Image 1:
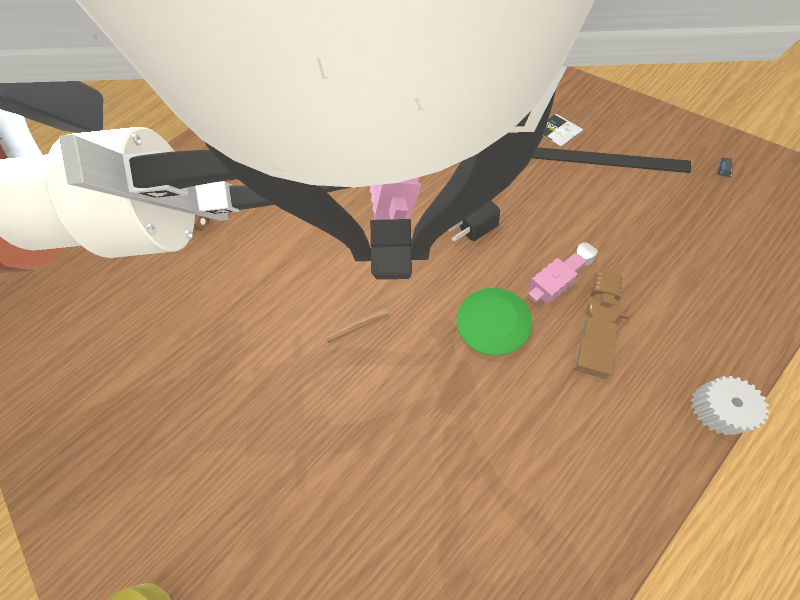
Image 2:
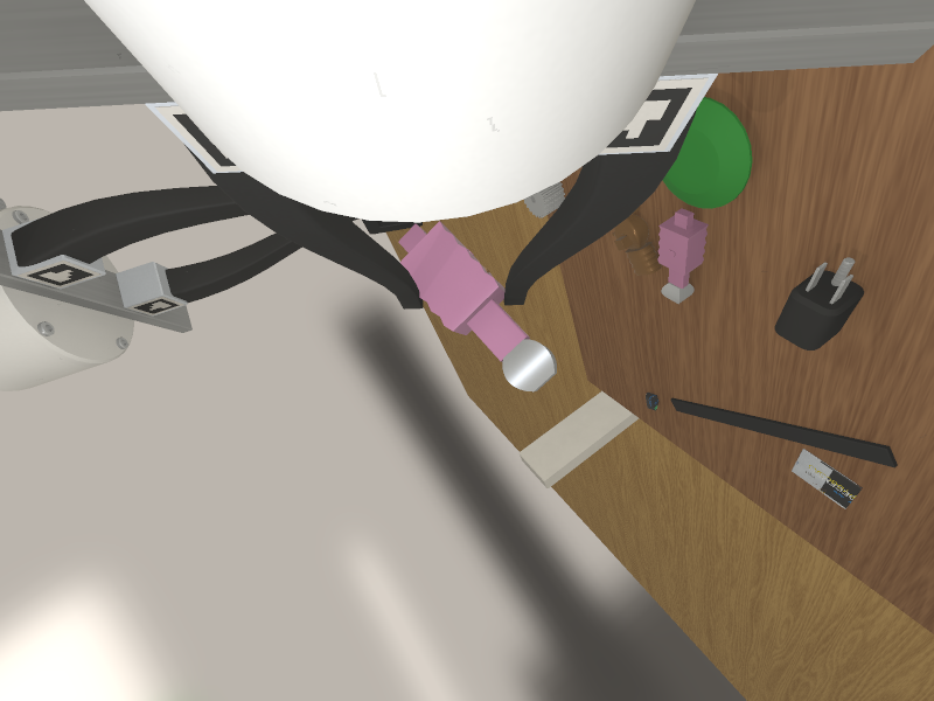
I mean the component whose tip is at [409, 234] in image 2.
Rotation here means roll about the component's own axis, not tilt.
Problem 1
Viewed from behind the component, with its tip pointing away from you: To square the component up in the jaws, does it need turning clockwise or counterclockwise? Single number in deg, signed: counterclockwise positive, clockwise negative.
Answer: -18.4
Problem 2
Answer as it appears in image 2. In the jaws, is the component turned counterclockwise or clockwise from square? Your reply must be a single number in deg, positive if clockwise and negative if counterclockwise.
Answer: -18.4
